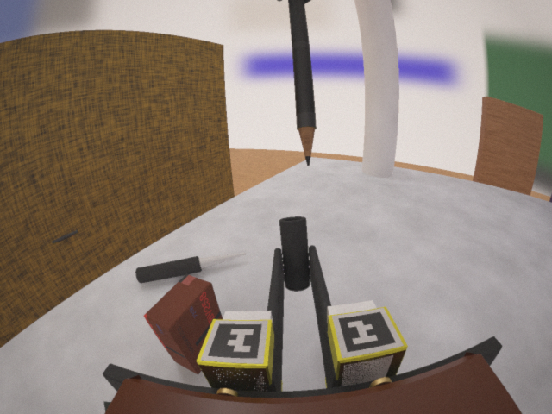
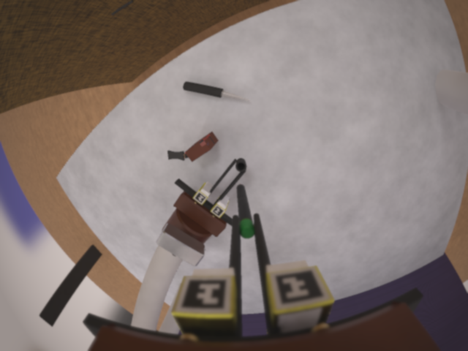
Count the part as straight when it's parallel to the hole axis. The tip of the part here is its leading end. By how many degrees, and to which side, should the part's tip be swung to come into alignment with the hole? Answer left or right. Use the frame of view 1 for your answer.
3 degrees, right
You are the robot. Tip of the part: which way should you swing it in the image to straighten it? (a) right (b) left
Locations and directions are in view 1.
a
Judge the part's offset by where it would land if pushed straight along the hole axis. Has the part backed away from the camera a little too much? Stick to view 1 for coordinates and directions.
No
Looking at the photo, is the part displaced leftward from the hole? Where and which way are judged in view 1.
No
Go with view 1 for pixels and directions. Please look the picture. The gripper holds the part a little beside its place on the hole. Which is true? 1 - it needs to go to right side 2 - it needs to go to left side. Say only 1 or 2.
2
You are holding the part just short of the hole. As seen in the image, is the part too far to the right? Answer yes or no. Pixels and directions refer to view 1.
Yes
